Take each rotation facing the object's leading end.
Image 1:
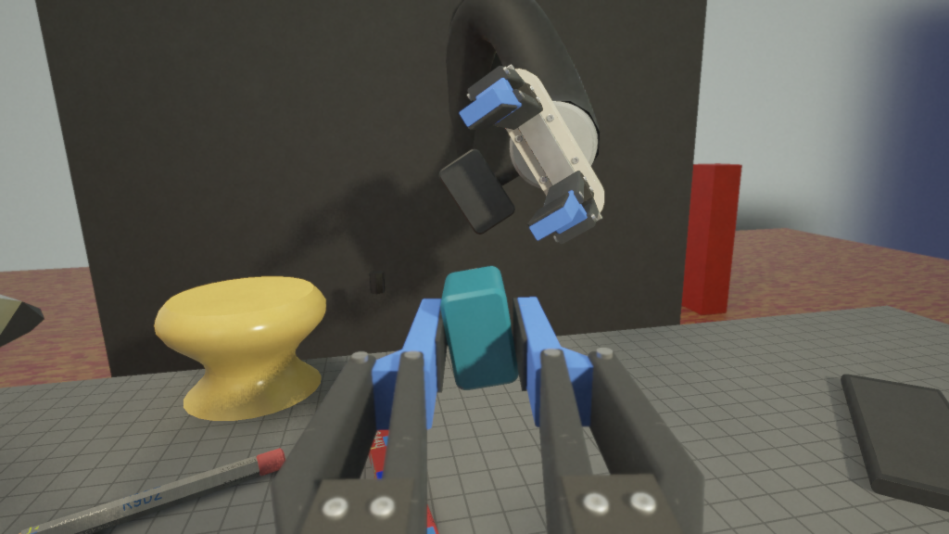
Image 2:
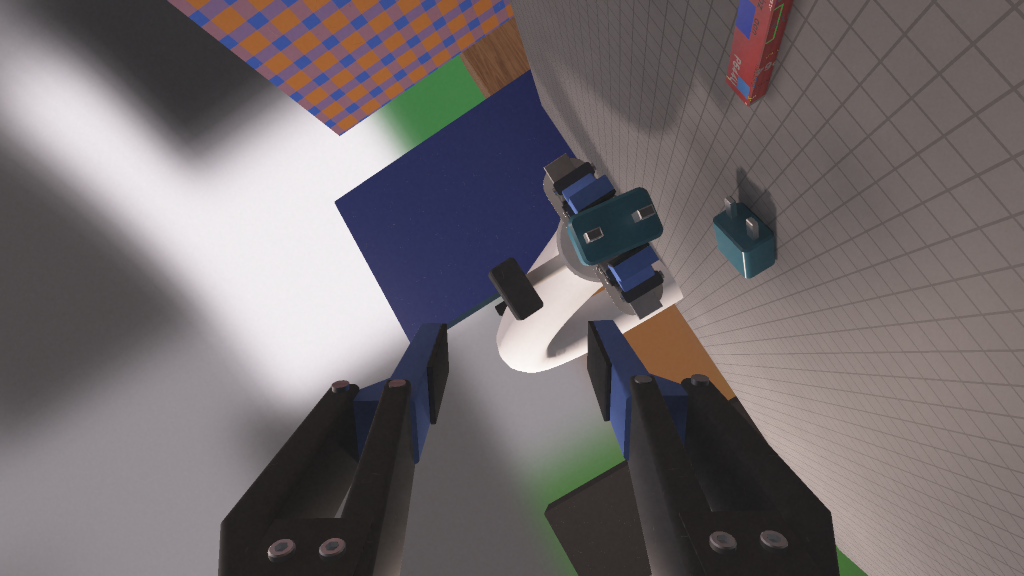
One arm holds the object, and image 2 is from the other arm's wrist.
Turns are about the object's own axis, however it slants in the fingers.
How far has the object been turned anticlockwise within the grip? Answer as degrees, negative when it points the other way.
-9.0
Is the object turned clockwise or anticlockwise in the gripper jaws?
Clockwise
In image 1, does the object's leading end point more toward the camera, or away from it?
Away
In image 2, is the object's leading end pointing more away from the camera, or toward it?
Toward
